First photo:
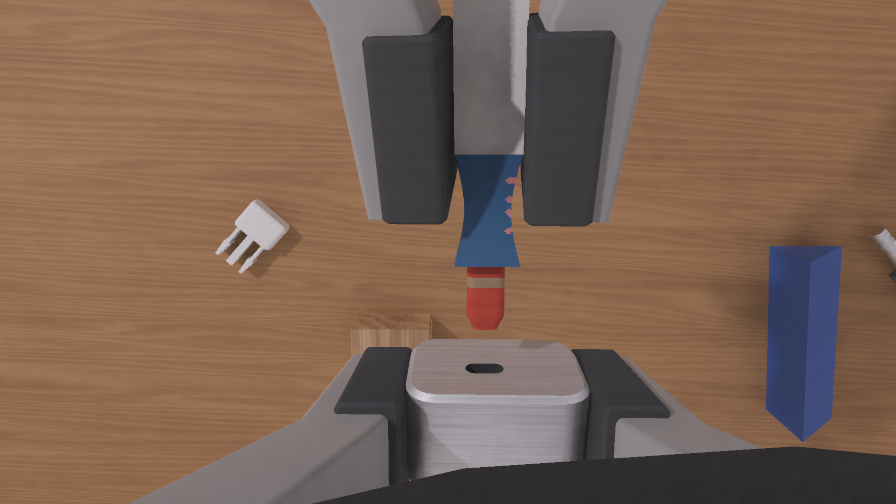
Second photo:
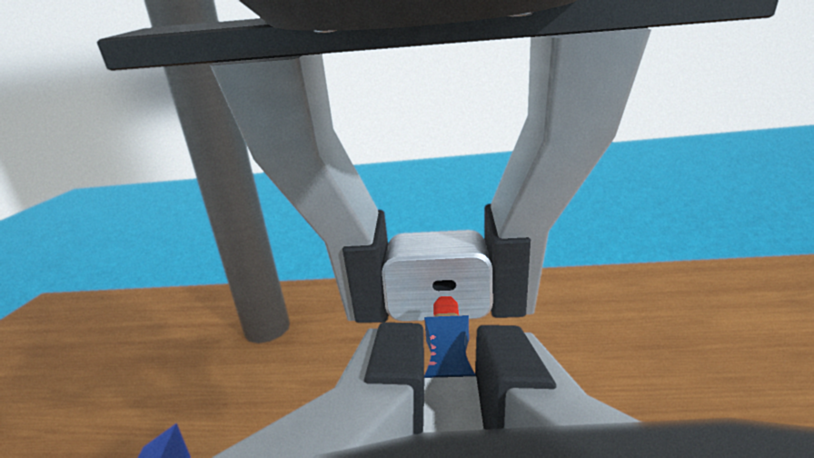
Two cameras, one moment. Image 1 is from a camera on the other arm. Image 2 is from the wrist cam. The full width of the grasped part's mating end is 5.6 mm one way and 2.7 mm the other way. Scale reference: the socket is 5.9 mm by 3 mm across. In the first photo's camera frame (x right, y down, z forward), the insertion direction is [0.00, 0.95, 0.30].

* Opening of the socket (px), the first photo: (484, 368)
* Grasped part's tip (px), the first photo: (485, 328)
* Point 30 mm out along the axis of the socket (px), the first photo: (489, 171)
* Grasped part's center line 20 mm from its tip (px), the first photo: (487, 192)
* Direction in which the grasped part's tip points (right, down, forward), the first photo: [0.00, 0.99, 0.12]
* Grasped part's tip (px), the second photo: (445, 299)
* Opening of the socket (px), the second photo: (444, 285)
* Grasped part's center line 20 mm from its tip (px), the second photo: (449, 366)
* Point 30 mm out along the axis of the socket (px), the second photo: (448, 362)
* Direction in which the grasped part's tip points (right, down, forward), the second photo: [0.03, -0.53, 0.85]
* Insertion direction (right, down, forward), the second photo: [0.05, -0.36, 0.93]
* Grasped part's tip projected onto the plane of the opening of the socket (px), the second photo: (444, 285)
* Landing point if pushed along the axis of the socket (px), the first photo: (484, 368)
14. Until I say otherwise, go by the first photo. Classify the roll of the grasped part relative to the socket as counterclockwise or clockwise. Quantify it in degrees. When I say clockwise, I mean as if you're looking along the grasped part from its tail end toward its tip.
0.0 degrees
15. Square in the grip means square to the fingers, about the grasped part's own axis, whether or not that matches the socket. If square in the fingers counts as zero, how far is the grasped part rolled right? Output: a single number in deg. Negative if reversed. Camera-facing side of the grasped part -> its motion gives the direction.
+4.8
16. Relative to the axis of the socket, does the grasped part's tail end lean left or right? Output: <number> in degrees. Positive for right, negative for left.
-0.8
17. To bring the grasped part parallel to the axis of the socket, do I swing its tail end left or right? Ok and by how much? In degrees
0.8 degrees right
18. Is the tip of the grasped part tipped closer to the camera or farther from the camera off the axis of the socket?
Closer
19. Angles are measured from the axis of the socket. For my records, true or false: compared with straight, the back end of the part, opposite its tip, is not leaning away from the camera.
False
